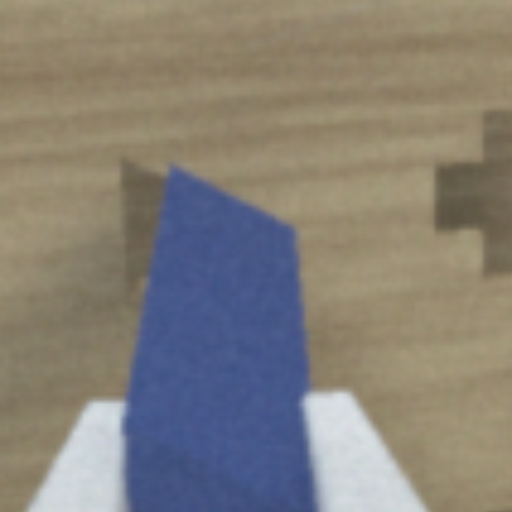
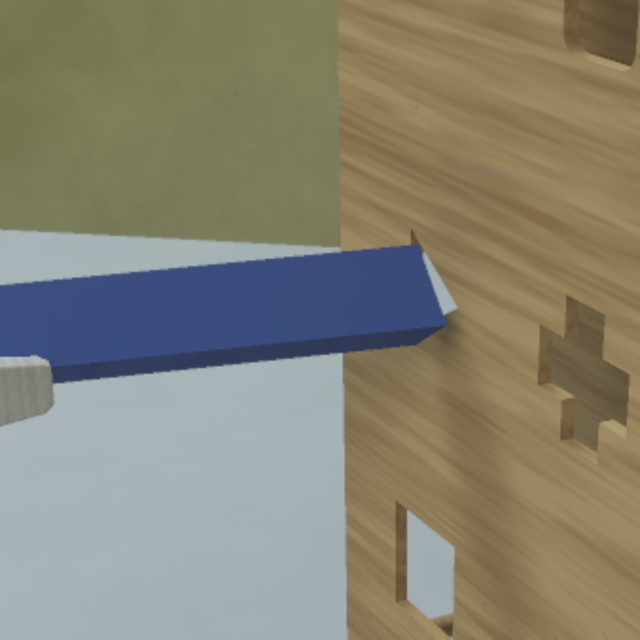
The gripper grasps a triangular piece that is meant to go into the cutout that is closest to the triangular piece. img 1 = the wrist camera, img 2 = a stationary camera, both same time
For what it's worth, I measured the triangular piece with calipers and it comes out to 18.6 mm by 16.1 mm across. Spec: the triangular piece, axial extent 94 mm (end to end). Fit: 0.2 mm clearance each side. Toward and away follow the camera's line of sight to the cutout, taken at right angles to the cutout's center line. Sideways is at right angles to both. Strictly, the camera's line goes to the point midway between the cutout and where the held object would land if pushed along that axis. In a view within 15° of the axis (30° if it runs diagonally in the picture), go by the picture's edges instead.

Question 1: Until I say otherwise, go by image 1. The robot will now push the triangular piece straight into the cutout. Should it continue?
Not yet. Tilt the triangular piece's rear end 9° right and 6° to the far side, pivoting on its tip. Move the triangular piece 5 mm left and 3 mm to the near side. Then slide it straight in.
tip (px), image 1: (214, 230)
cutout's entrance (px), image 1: (165, 223)
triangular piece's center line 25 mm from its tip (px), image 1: (210, 284)
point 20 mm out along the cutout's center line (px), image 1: (188, 266)
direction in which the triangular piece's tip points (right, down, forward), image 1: [0.07, -0.23, 0.97]
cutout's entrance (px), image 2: (425, 289)
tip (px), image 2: (426, 305)
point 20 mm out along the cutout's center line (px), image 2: (323, 309)
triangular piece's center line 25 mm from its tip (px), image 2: (286, 319)
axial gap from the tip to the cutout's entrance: 3 mm
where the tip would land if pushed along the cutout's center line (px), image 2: (442, 301)
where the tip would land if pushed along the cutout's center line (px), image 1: (210, 223)
